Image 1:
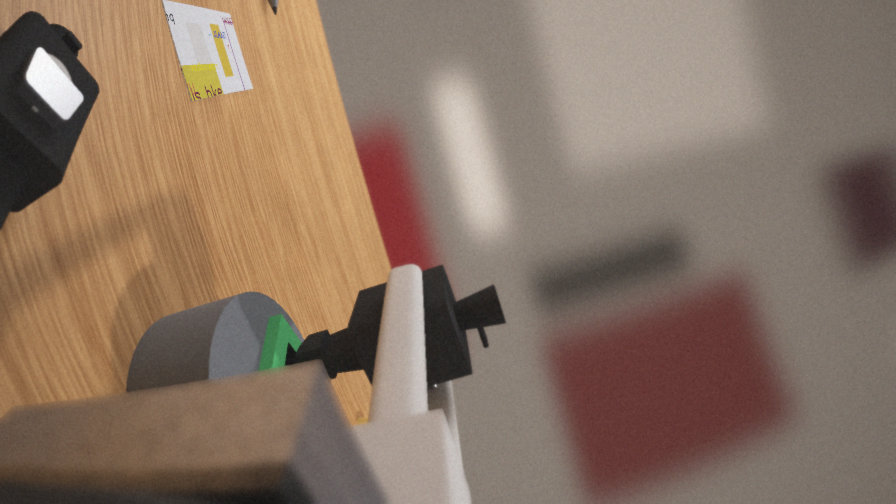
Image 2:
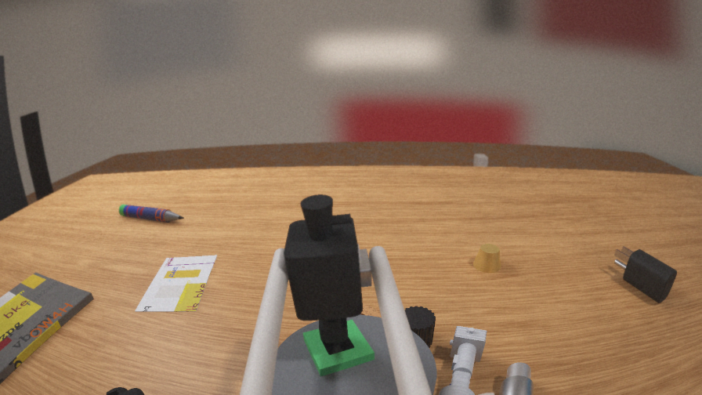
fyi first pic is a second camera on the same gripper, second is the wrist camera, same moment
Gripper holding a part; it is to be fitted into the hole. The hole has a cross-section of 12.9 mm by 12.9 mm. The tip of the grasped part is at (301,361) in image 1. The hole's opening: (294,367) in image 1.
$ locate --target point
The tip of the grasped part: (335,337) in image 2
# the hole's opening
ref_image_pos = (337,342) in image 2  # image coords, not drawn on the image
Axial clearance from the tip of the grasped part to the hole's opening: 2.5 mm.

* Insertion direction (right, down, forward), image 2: [0.03, 0.93, 0.36]
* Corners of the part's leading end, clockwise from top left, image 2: (326,332), (343,330), (344,342), (326,343)
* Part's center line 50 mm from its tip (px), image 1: (441,321)

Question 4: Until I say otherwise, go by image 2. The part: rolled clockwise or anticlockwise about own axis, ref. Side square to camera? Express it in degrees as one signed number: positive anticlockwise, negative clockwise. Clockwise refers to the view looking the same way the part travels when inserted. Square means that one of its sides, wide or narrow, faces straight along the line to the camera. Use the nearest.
-4

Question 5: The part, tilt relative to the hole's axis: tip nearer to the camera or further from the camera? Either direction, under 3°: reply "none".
none
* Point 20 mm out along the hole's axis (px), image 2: (334,310)

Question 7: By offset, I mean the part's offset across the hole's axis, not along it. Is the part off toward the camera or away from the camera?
away from the camera
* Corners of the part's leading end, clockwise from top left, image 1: (299,345), (309,364), (303,377), (293,358)
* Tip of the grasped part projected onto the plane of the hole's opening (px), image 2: (335,340)
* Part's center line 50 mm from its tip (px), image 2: (322,246)
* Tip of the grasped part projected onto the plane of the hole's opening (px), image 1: (295,363)

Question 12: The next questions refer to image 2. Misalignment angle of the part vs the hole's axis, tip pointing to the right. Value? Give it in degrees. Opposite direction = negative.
3

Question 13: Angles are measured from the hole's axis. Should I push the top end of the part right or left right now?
Right
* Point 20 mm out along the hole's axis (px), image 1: (348,354)

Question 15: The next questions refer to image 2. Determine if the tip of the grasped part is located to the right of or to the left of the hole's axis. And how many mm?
Left, 0.7 mm

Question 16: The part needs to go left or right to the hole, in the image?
Right

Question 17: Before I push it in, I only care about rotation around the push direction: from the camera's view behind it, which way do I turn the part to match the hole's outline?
Counterclockwise

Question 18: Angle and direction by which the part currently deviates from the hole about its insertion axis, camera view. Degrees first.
19° clockwise

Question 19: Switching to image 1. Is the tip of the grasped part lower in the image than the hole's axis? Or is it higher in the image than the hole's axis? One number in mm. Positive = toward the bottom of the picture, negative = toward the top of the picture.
-1.3

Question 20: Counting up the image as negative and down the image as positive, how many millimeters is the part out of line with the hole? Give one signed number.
-1.3 mm

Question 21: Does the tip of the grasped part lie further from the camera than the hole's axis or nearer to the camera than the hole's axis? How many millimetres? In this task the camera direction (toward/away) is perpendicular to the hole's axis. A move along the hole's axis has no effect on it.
Further, 0.8 mm

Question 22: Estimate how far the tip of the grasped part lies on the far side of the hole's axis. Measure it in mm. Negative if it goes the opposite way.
0.8
